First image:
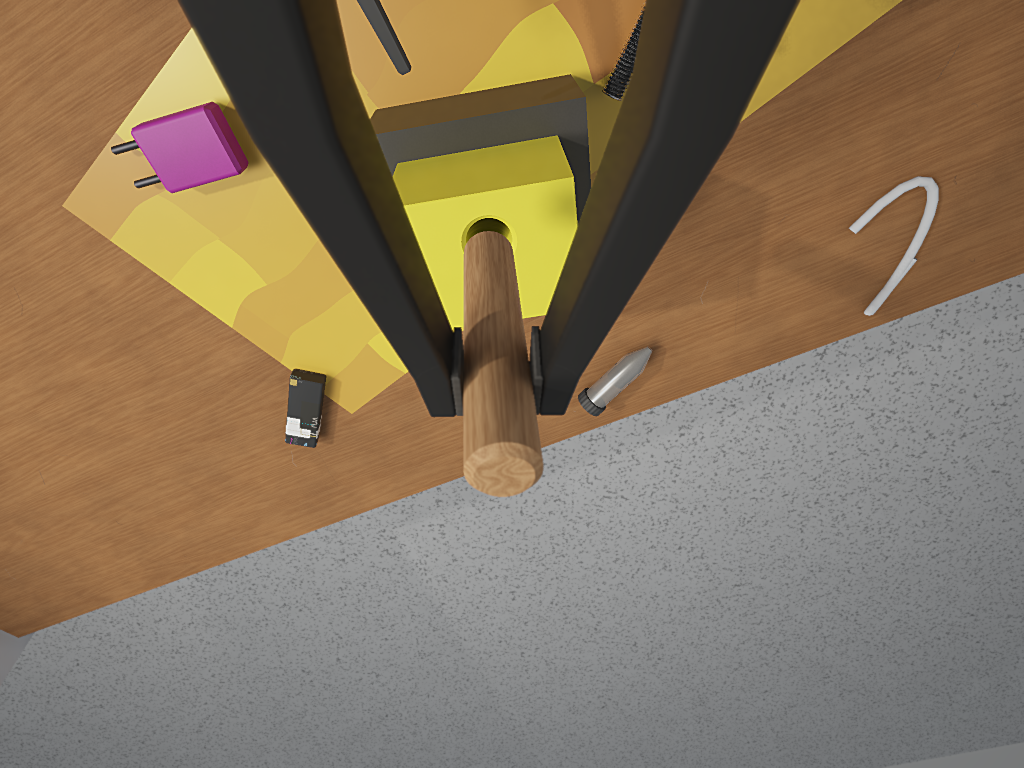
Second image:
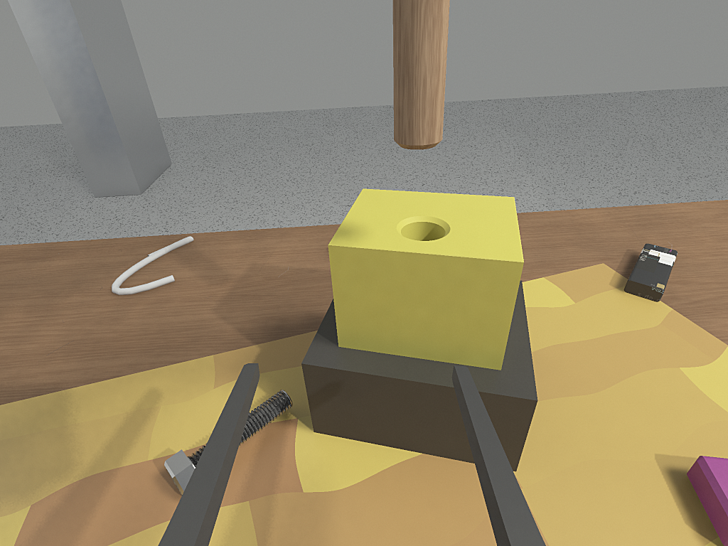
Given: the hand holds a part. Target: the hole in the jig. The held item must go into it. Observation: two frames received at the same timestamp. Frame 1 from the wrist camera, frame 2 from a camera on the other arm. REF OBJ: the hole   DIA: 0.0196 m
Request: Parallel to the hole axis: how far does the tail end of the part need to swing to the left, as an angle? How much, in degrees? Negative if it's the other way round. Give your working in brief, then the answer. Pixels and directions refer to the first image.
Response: Tip at (488, 251)
50 mm back along its center line: (494, 336)
If it were straight, that would be at (490, 331)
The difference has a component of 3.6 px to the right
At about 3.61 px/mm, that's 3.6 / 3.61 = 1.0 mm
Its tail end leans asin(1.0 / 50) = 1° that way, so its tip points to the left
Final answer: 1
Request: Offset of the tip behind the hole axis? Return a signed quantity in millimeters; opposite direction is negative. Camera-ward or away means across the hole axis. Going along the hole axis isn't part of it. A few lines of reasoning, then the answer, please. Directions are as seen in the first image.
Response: The first image: tip at (488, 251), hole at (489, 242)
The second image: tip at (417, 144), hole at (423, 227)
Let g be the gap along the axis, d the offset away from the first image's camera, and s the offset to the right in the first image
s ≈ -0.5 mm
In the first image it looks 3.1 mm out along the axis: 0.41 g + 0.91 d = 3.1
In the second image it looks 29.3 mm out along the axis: 0.89 g + 0.45 d + 0.11 s = 29.3
Solving: g = 40.5 mm, d = -14.8 mm
Final answer: -14.8
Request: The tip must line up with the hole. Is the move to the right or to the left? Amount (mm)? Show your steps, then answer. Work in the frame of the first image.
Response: Tip at (488, 251), hole at (489, 242)
Gap along the axis ≈ 40.8 mm
Pushed straight in, it lands at (487, 207)
Its miss has a component of 1.1 px to the left
Scale that way ≈ 2.43 px/mm
Offset = 1.1 / 2.43 = 0.5 mm
Final answer: Right, 0.5 mm
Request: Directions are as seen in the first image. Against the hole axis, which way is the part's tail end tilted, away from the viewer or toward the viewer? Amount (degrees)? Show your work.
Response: If it were straight, the part would be seen about 25° from end-on
It's seen about 27° from end-on
Its tail end leans 27 - 25 = 2° away from the viewer, so its tip points toward the viewer
Final answer: Away, 2°
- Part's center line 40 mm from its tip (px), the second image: (420, 11)
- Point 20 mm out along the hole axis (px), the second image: (425, 184)
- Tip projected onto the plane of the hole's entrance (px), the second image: (414, 244)
